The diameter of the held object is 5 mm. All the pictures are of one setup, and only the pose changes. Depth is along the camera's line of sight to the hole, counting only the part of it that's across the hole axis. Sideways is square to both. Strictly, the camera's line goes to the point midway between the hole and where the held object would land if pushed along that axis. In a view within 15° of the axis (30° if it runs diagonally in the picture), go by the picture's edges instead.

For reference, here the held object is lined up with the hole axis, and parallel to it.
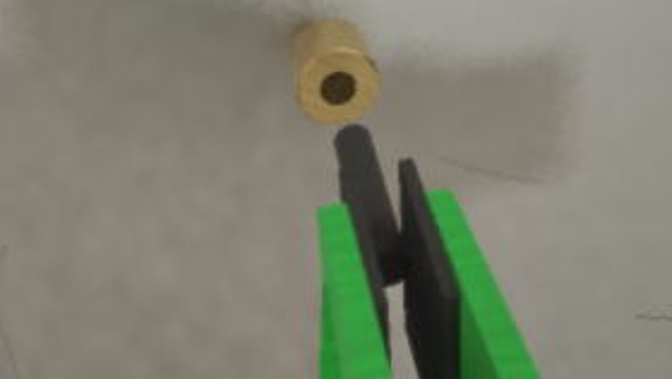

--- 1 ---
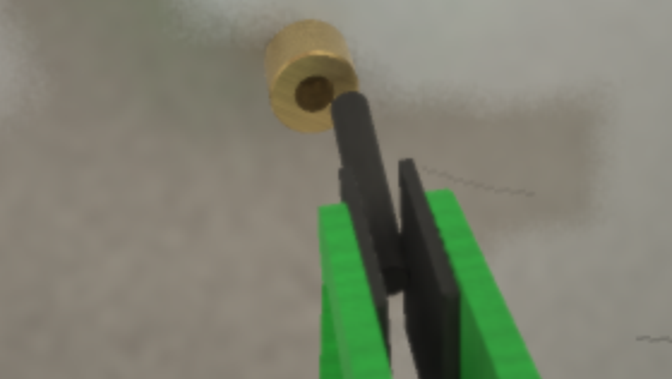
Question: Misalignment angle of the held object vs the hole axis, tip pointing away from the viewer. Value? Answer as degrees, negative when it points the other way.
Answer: -13.3
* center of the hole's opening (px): (314, 94)

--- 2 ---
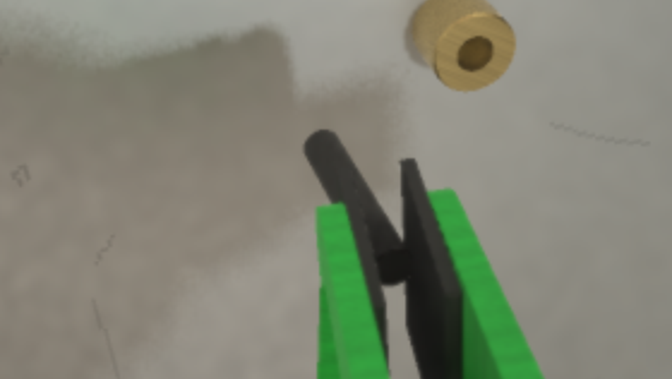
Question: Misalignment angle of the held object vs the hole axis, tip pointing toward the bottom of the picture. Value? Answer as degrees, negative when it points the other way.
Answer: 0.4
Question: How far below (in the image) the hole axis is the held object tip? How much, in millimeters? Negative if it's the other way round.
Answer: 5.6
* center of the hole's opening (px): (475, 54)

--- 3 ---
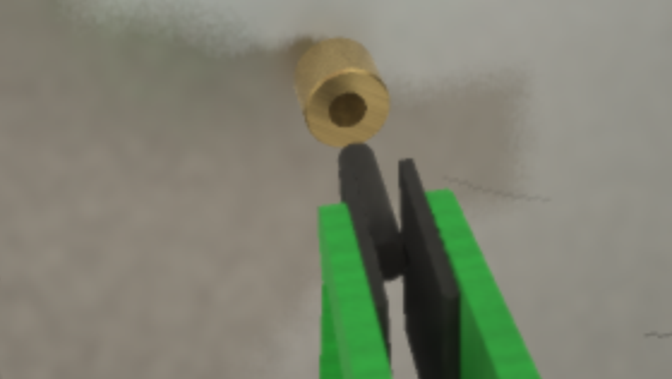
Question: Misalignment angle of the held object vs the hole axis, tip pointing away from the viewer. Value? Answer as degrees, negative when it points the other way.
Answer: 7.2
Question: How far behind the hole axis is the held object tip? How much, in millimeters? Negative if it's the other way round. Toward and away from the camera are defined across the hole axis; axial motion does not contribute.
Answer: 2.9
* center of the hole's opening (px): (347, 110)

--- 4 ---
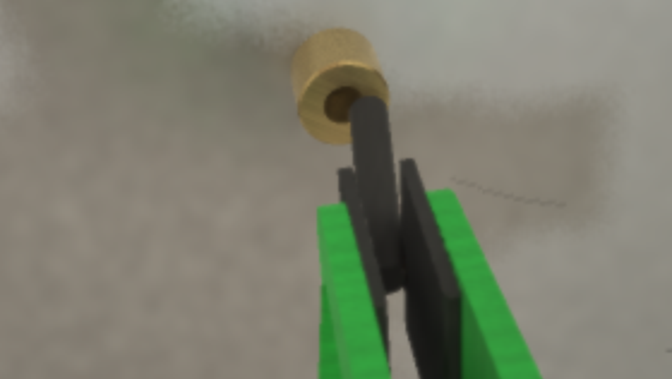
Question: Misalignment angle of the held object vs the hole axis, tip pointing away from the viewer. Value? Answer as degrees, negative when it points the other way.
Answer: -9.0
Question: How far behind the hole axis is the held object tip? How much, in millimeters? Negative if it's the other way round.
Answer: 1.6
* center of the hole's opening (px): (343, 105)

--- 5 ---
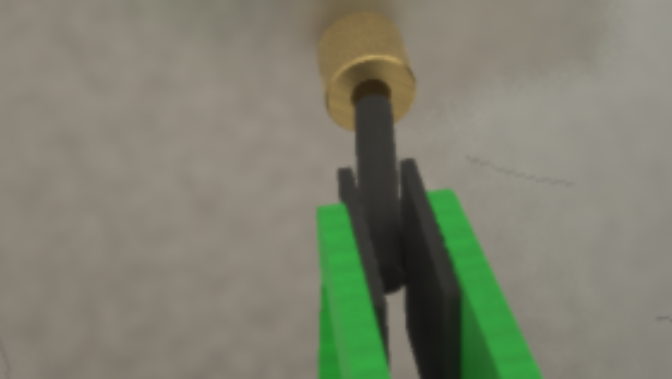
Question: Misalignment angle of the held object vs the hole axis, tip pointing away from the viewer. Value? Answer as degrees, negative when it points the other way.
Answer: -2.0
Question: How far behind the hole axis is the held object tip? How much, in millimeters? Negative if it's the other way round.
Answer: 0.0
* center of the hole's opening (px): (371, 96)

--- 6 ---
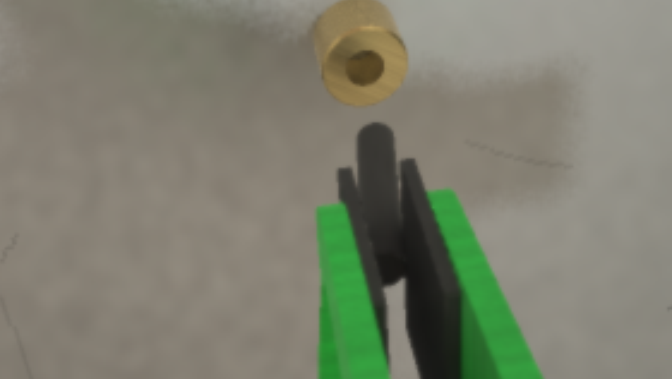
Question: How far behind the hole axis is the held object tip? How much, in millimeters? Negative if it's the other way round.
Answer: 4.5
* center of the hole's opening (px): (365, 68)

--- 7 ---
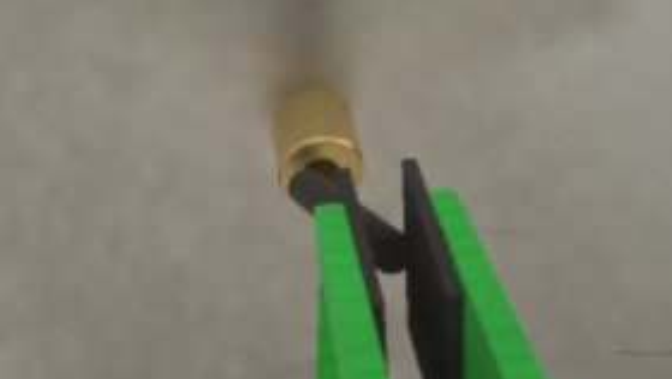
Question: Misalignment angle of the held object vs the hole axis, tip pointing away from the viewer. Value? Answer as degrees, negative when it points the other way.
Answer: 20.7
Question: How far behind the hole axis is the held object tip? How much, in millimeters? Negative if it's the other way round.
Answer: -1.1
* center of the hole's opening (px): (321, 174)
